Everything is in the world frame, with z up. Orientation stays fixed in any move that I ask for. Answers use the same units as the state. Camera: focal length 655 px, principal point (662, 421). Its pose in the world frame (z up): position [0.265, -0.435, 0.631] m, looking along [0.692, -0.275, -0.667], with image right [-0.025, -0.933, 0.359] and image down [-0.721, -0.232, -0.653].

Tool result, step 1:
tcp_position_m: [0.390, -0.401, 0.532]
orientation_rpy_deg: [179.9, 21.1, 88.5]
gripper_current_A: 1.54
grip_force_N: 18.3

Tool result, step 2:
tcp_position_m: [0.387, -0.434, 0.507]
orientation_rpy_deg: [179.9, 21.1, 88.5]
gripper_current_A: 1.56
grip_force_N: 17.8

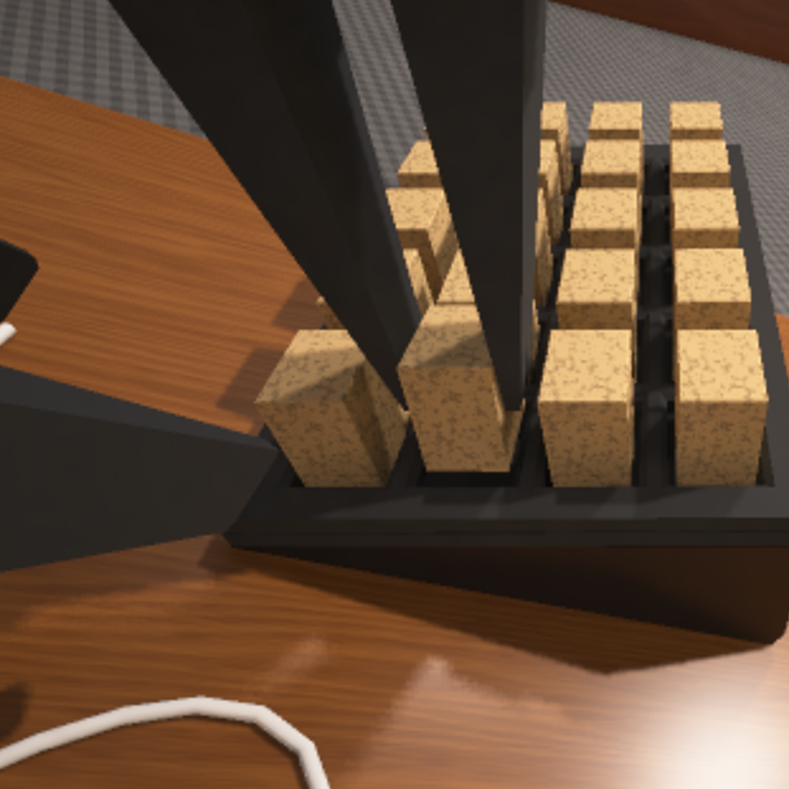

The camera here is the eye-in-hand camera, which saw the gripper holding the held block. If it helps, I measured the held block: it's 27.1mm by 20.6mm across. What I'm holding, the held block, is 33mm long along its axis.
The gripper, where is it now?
[0.387, -0.434, 0.507]
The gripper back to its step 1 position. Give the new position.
[0.390, -0.401, 0.532]
